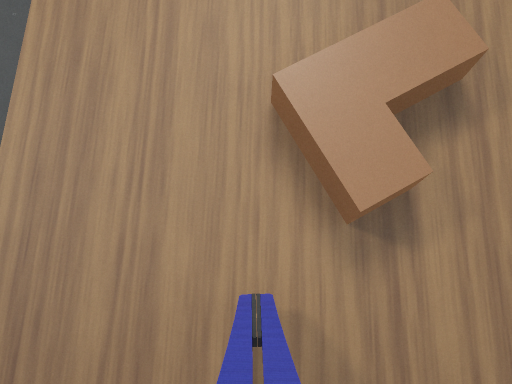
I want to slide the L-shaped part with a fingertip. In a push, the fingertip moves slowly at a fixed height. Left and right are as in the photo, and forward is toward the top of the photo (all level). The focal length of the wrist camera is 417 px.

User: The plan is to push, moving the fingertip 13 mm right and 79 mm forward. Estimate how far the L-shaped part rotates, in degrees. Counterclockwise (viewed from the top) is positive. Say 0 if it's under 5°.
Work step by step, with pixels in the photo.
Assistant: The push goes from (256, 298) to (290, 83).
In the photo, it goes mostly up.
The center of mass is at (371, 100).
The push's line passes left of the center of mass.
Pushing up, left of the center of mass, turns it clockwise.
Answer: -17

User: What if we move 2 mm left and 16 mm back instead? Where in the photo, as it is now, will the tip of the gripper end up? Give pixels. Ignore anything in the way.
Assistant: (250, 351)
